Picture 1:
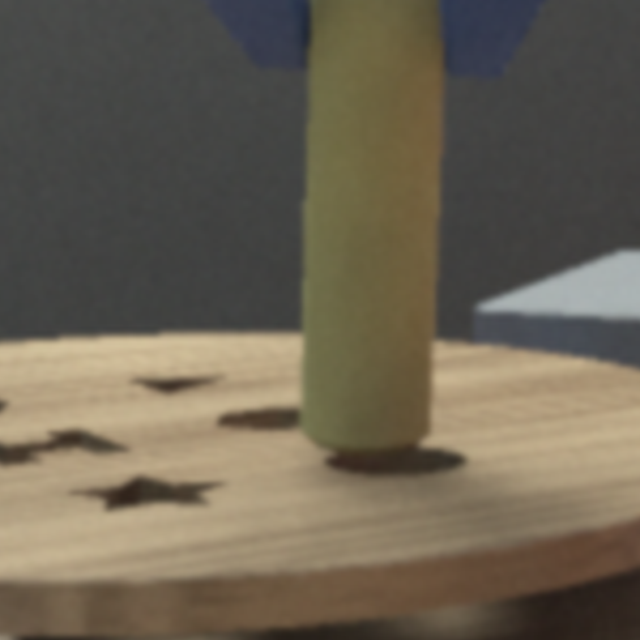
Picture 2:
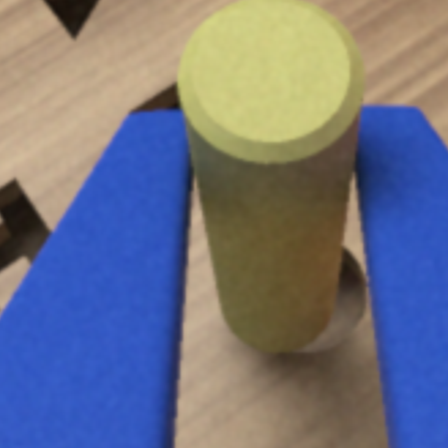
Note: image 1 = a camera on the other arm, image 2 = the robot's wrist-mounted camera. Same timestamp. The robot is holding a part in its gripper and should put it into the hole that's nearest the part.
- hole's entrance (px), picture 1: (396, 460)
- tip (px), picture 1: (365, 439)
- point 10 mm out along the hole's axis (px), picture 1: (396, 386)
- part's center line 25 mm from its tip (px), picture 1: (370, 255)
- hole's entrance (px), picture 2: (303, 291)
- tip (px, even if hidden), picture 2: (277, 297)
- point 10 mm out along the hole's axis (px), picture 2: (301, 266)
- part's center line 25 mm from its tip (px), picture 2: (275, 244)
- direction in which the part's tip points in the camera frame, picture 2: [0.06, 0.45, 0.89]
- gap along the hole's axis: 3.2 mm
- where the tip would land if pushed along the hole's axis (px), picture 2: (278, 304)
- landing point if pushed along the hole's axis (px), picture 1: (365, 463)
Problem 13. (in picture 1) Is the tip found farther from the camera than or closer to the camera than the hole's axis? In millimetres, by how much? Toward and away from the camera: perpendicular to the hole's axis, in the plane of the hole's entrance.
1.7 mm closer
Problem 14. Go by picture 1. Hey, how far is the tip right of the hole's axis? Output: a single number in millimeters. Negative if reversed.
-4.1
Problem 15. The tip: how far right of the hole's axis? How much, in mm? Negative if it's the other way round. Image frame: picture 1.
-4.1
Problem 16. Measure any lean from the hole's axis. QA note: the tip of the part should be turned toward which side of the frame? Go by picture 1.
Right
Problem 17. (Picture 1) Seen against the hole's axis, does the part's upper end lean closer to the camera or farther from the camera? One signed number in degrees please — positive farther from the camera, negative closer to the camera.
-4.8
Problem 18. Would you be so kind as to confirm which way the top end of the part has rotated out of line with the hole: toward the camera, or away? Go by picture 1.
Toward
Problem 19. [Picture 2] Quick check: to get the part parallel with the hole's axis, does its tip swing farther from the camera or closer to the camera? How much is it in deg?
4.8° closer
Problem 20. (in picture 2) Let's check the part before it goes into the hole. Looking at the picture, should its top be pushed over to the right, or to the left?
Left
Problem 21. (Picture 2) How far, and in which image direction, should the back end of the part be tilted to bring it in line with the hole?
2.1° to the left
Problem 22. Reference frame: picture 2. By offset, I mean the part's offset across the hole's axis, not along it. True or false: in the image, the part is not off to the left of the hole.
False
